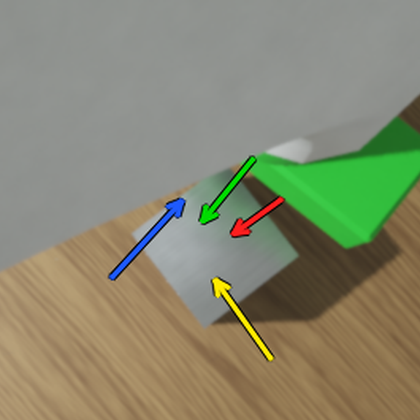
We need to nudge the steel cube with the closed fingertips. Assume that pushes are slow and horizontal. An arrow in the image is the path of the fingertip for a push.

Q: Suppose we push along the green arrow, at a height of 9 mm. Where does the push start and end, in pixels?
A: From [253, 159] to [203, 220]

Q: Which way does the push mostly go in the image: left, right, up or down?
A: down

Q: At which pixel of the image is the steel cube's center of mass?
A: [212, 248]

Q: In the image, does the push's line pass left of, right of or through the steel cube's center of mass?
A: Left of it

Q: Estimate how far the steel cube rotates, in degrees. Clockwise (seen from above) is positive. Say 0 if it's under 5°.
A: -20
